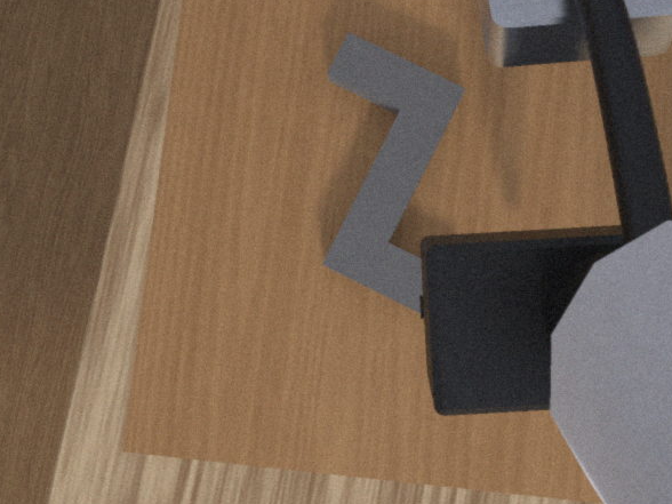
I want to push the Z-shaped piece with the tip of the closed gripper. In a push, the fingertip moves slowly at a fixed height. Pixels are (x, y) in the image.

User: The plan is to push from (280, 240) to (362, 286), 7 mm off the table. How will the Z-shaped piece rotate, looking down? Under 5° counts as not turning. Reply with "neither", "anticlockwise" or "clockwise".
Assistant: anticlockwise
